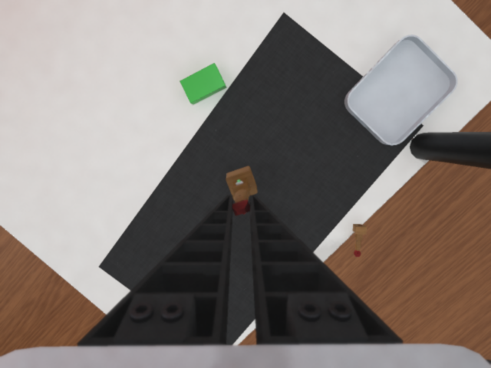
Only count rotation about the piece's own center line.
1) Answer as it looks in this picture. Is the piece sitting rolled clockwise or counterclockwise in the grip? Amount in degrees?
counterclockwise, 19.6°

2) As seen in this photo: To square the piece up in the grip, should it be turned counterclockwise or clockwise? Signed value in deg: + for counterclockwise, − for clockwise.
-19.6

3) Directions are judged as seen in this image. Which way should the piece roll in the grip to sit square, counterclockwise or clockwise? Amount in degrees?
clockwise, 19.6°

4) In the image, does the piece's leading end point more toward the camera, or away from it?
away
